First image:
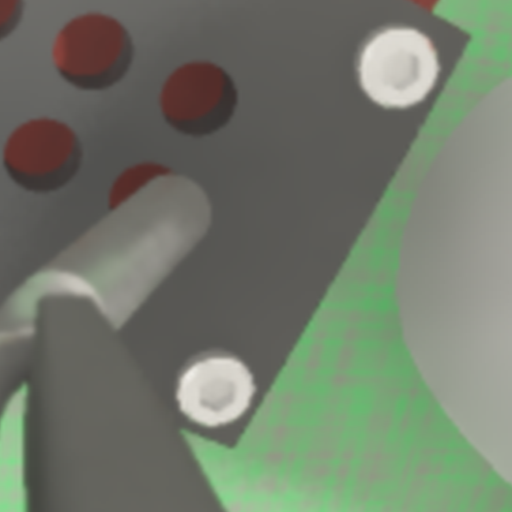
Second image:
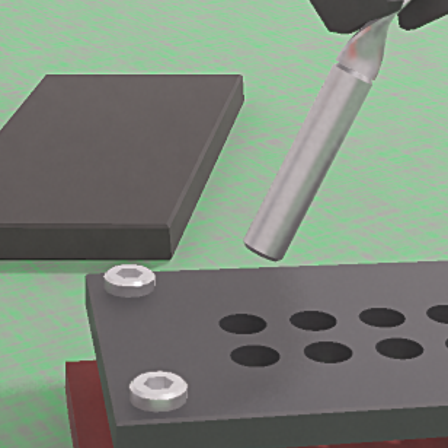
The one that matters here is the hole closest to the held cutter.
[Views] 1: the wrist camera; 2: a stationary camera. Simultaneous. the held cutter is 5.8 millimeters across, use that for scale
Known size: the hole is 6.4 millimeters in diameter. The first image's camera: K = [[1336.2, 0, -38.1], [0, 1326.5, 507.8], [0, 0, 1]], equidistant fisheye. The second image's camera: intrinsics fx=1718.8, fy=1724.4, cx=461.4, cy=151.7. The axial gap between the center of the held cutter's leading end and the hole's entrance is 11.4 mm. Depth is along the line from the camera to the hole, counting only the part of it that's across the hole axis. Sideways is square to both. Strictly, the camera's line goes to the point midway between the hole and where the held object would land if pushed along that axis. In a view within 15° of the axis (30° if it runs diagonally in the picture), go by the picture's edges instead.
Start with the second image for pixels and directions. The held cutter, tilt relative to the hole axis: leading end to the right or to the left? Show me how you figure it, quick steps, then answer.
Leading end at (260, 253)
30 mm back along its center line: (366, 48)
If it were straight, that would be at (271, 30)
The difference has a component of 97.3 px to the right
At about 7.9 px/mm, that's 97.3 / 7.9 = 12.3 mm
Its rear end leans asin(12.3 / 30) = 24° that way, so its leading end points to the left
Answer: Left
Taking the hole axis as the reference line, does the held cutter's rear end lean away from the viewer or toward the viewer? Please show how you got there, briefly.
If it were straight, the held cutter would be seen about 67° from end-on
It's seen about 80° from end-on
Its rear end leans 80 - 67 = 13° away from the viewer, so its leading end points toward the viewer
Answer: Away
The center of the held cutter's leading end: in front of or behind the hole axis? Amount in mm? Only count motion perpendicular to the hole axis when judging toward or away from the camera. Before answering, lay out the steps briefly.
The second image: leading end at (260, 253), hole at (242, 323)
The first image: leading end at (175, 209), hole at (146, 198)
Let g be the gap along the axis, d the offset away from the second image's camera, and s the offset to the right in the second image
s ≈ 1.9 mm
In the second image it looks 9.2 mm out along the axis: 0.9 g + 0.43 d = 9.2
In the first image it looks 1.5 mm across the axis (right is positive): -0.9 d - 0.43 s = 1.5
Solving: g = 11.5 mm, d = -2.6 mm
Answer: In front, 2.6 mm
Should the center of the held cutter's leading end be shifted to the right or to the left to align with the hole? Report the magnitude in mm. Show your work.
Leading end at (260, 253), hole at (242, 323)
Gap along the axis ≈ 11.4 mm
Pushed straight in, it lands at (256, 332)
Its miss has a component of 14.5 px to the right
Scale that way ≈ 7.56 px/mm
Offset = 14.5 / 7.56 = 1.9 mm
Answer: Left, 1.9 mm
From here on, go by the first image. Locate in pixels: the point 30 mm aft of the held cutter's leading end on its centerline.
(35, 340)
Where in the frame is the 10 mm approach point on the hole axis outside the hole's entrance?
(170, 242)
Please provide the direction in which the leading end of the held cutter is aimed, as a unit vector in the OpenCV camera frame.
[0.40, -0.44, 0.81]
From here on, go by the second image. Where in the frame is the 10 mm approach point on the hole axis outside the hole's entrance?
(245, 254)
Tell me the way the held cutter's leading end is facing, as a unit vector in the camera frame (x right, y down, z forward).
[-0.46, 0.88, 0.06]
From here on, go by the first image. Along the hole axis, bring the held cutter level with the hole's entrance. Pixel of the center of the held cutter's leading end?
(147, 162)
